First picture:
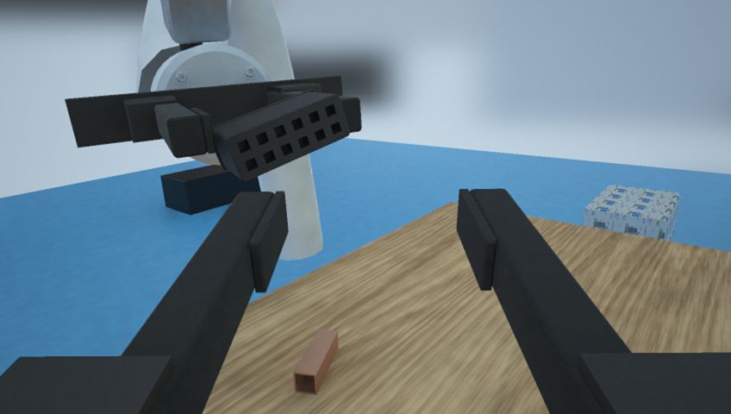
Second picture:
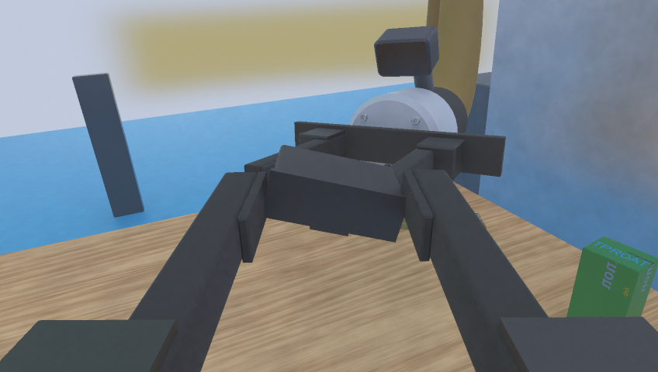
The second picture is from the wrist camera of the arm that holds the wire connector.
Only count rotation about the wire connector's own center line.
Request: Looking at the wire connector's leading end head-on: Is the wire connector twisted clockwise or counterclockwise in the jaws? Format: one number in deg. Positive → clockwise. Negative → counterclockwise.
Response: -14
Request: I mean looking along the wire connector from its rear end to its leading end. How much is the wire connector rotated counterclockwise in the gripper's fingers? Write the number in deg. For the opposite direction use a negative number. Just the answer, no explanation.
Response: -14
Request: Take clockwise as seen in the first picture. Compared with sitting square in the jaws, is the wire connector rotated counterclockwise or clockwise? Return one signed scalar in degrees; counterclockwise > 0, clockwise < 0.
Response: +14
